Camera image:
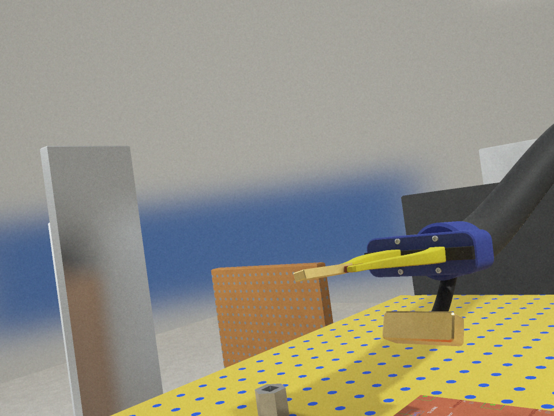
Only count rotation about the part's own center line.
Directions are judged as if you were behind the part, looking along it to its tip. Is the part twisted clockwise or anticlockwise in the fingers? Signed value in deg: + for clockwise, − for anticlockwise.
+14
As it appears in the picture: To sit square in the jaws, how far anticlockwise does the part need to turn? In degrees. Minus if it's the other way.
-14
